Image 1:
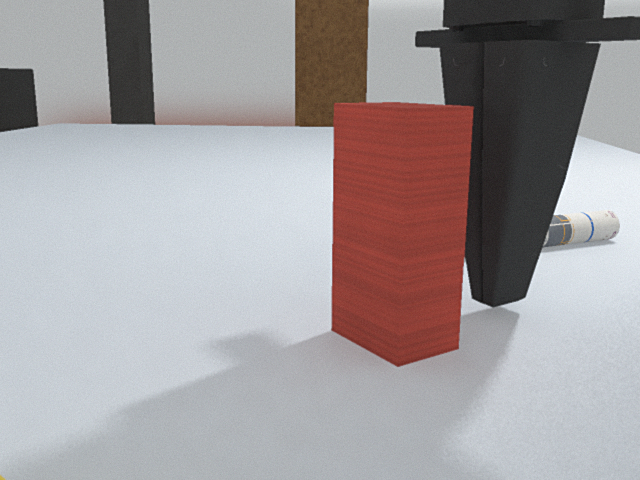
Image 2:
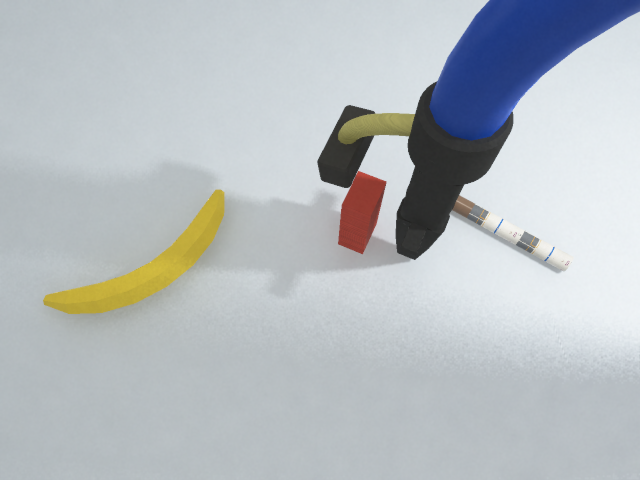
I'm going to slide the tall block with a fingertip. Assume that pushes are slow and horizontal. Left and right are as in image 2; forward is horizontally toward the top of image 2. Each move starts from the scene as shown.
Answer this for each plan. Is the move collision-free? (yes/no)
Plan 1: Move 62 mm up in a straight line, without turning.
yes
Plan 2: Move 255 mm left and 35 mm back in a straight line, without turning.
no
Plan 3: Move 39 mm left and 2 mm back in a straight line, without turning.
no
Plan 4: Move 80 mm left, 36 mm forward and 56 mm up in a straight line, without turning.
no
